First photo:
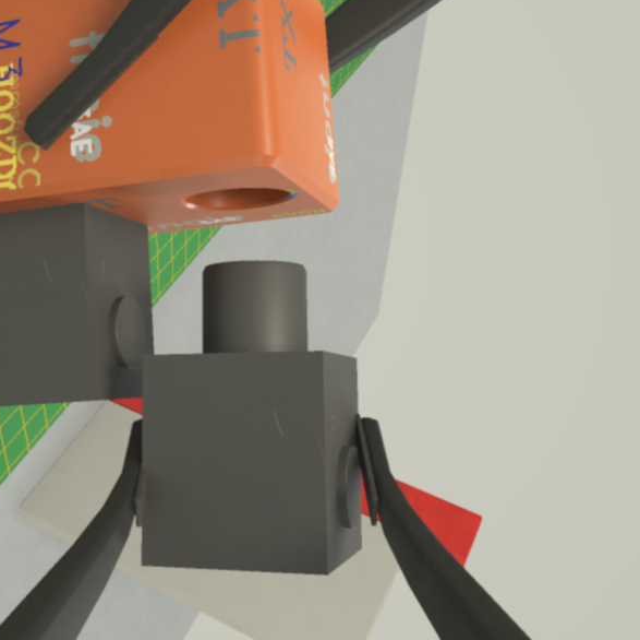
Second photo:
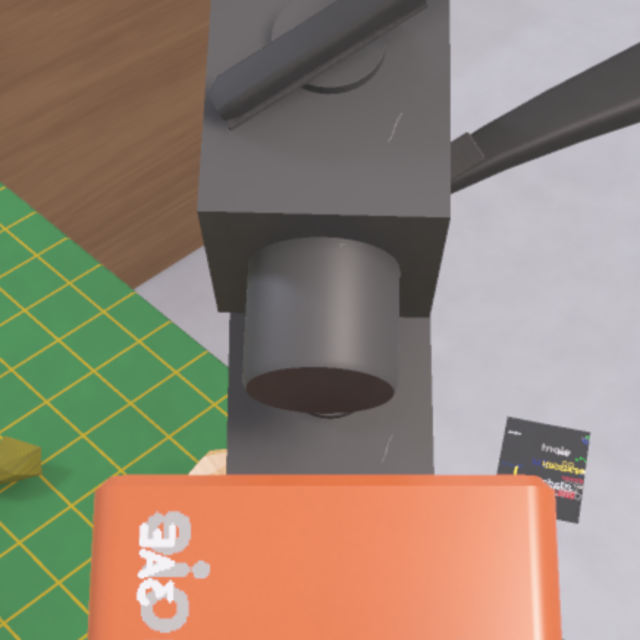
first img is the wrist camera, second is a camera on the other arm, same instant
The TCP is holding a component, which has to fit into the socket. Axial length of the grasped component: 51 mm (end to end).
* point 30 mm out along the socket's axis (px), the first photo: (248,365)
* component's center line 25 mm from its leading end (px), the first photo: (255,407)
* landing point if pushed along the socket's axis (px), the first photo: (249,199)
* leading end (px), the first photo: (254,267)
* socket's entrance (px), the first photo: (237,199)
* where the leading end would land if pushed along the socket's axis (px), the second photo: (319,493)
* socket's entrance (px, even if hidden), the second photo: (331,497)
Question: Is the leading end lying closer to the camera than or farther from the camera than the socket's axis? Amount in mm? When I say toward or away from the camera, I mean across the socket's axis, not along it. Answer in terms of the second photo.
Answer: 2 mm closer
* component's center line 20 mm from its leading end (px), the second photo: (324,240)
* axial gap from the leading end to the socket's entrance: 13 mm
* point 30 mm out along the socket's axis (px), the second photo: (330,261)
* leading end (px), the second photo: (320,391)
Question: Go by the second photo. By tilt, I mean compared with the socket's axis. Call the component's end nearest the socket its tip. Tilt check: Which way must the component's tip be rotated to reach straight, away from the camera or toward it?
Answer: The tip must be rotated 3° away from the camera.
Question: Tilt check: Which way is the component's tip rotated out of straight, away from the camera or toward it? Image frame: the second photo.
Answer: The tip is rotated 3° toward the camera.
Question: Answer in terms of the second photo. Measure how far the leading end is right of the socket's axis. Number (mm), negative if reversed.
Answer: -1
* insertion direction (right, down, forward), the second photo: [0.00, 0.96, -0.28]
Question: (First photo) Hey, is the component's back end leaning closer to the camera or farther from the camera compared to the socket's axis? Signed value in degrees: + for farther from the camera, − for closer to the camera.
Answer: -1
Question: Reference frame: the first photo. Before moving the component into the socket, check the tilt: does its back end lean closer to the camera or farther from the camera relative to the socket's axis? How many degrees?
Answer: 1 deg closer
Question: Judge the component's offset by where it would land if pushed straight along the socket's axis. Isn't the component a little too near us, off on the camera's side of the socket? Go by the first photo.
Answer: No
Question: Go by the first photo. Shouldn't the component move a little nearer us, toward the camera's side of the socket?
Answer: Yes
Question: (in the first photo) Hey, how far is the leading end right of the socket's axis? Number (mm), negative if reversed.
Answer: +2
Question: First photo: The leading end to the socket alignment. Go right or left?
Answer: left
